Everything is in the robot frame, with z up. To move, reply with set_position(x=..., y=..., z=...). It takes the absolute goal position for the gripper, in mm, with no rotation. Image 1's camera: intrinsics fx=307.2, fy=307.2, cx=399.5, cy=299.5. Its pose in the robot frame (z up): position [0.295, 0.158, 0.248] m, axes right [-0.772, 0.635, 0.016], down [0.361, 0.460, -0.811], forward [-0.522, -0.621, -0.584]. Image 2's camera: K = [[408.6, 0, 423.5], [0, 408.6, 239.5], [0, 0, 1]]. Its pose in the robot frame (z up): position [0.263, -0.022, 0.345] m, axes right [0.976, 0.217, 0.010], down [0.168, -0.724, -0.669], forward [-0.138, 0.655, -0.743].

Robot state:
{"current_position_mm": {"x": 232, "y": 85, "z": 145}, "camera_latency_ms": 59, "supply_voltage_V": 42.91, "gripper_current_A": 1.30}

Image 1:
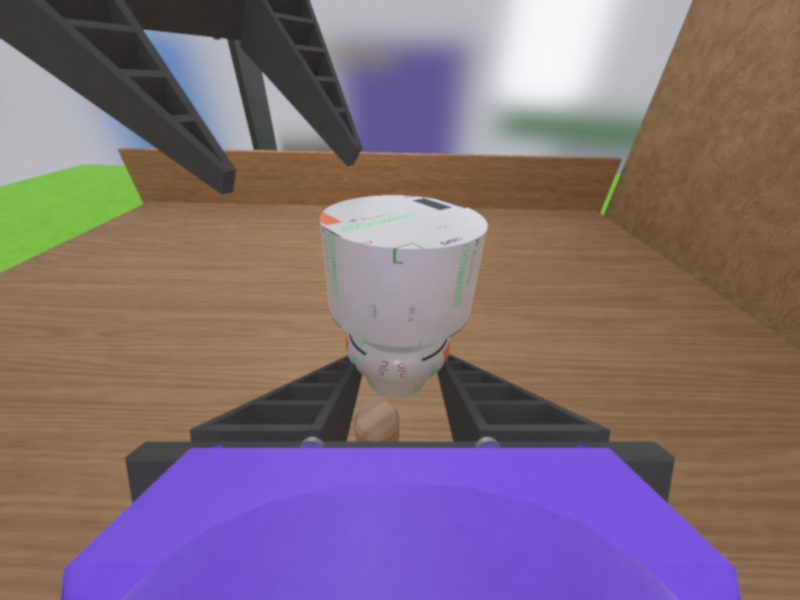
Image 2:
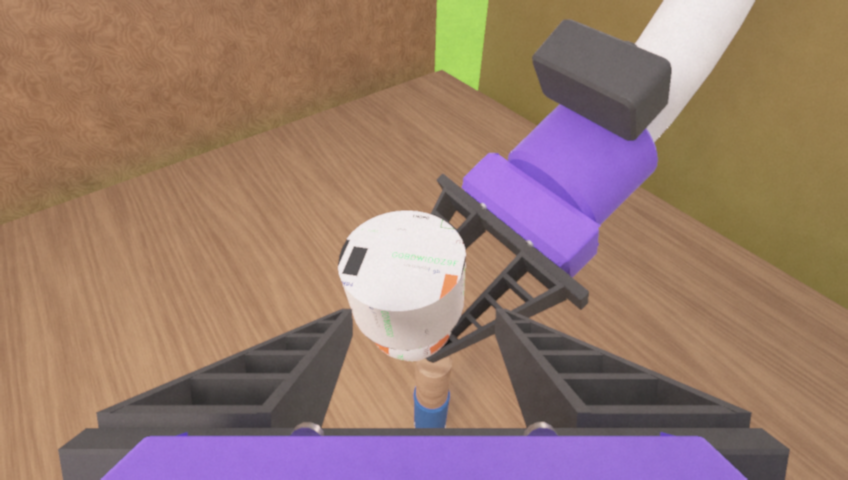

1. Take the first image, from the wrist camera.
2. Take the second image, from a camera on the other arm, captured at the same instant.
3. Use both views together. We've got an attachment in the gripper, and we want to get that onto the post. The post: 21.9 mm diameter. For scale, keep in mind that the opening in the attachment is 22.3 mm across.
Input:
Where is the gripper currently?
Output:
{"x": 232, "y": 85, "z": 145}

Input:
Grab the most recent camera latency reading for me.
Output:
59 ms

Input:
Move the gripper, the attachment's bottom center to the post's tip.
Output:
set_position(x=244, y=85, z=125)
